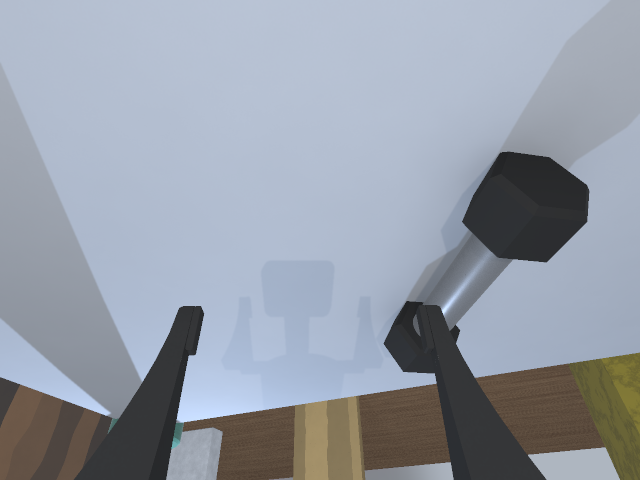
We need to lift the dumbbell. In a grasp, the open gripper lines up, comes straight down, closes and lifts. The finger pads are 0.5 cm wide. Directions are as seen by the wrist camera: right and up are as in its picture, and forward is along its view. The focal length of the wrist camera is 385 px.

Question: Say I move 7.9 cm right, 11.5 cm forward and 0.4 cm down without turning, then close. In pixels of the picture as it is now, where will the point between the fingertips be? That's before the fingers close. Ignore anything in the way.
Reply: (443, 282)

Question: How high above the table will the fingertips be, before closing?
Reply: 1.6 cm

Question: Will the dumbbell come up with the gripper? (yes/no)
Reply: yes

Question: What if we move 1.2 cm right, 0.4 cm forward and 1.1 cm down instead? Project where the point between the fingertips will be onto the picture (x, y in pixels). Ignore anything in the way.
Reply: (349, 340)

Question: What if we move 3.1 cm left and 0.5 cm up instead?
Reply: (214, 291)

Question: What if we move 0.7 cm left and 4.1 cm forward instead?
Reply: (296, 291)

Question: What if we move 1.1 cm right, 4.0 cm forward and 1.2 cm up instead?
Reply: (339, 264)
